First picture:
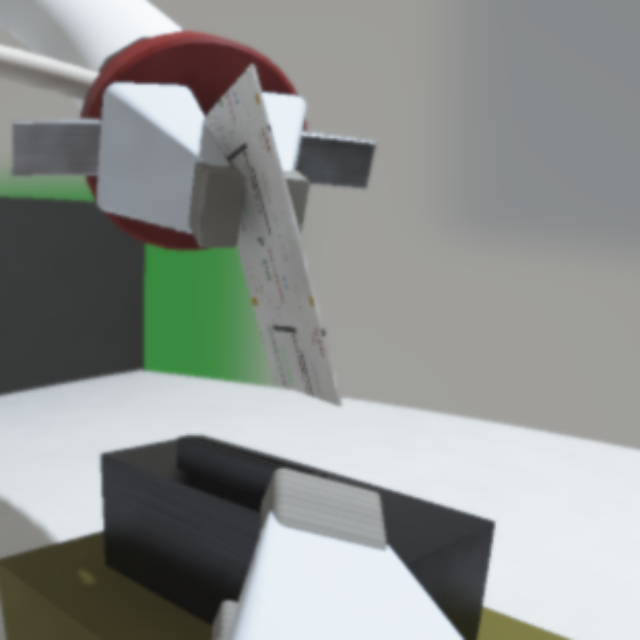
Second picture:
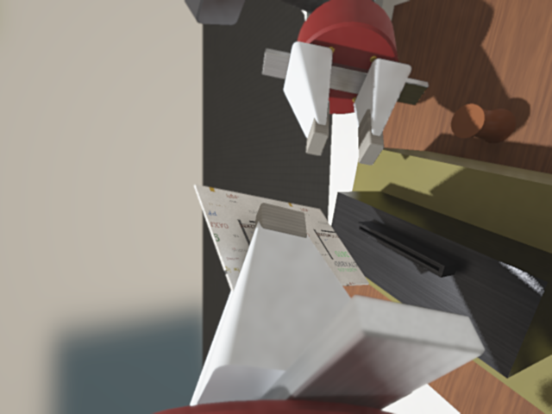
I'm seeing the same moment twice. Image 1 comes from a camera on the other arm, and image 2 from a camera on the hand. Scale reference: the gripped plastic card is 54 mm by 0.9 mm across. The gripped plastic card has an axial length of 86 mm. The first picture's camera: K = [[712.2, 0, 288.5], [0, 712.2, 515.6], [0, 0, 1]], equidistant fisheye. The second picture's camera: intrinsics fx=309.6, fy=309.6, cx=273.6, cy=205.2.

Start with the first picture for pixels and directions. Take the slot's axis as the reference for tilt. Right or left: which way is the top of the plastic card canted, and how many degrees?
Left, 17 degrees
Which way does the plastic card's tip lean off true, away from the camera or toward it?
Away
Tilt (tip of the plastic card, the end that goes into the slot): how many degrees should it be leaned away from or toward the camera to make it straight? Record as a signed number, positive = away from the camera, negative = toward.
-2°
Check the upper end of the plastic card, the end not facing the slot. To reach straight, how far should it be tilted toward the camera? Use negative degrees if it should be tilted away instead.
-2°
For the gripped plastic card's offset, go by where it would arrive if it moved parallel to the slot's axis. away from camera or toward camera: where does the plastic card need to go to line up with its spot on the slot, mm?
away from camera, 9.4 mm
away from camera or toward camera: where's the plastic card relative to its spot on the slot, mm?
toward camera, 9.4 mm
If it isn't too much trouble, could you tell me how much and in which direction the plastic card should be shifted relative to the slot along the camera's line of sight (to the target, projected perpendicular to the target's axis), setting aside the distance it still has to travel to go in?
9.4 mm away from the camera
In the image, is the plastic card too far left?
No
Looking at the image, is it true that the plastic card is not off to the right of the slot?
No
